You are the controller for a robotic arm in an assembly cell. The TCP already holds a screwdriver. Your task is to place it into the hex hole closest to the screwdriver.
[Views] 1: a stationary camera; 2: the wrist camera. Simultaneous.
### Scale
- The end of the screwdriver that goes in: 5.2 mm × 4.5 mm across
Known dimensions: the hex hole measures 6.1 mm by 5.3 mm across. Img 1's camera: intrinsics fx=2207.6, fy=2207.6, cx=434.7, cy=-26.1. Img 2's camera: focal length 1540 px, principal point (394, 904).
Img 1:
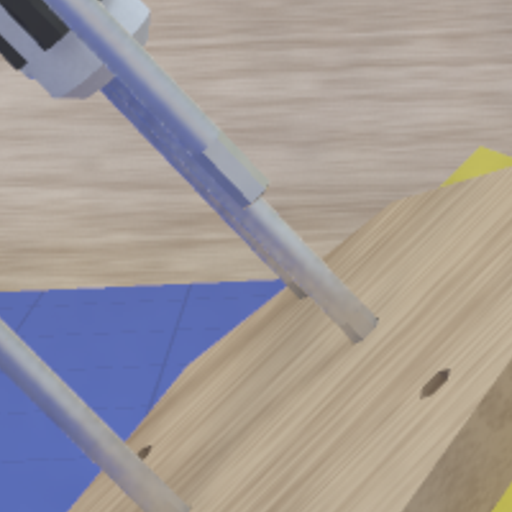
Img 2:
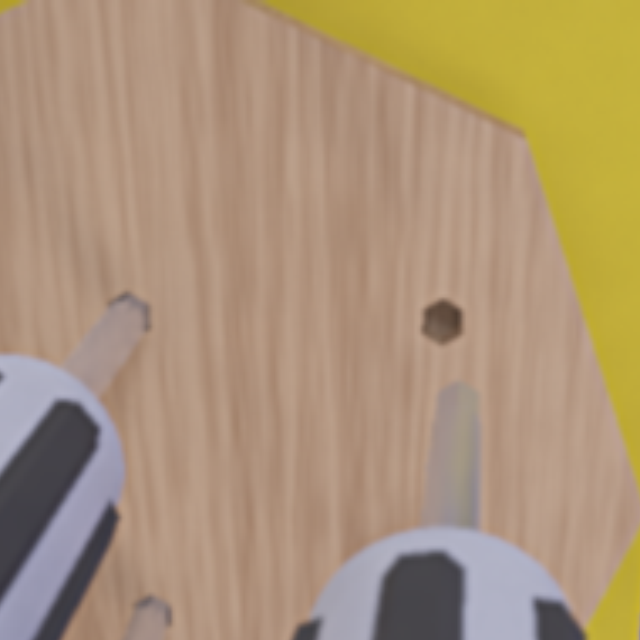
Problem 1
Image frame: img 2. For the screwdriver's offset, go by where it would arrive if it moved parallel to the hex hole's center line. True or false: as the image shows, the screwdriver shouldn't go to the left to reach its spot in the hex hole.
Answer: False
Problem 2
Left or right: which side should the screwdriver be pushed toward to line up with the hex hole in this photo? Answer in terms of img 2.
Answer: left
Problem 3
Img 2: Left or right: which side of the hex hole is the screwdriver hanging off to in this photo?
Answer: right
